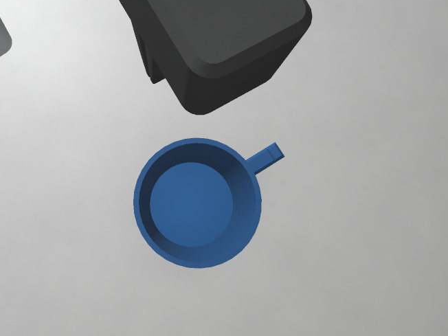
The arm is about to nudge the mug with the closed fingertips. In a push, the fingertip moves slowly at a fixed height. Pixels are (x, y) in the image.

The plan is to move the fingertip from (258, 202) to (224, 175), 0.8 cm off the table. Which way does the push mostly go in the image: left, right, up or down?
left

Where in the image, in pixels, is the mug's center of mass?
(200, 198)

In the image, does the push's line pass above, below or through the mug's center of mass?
Above it

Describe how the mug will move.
It slides, and turns counterclockwise by about 30° (seen from above).
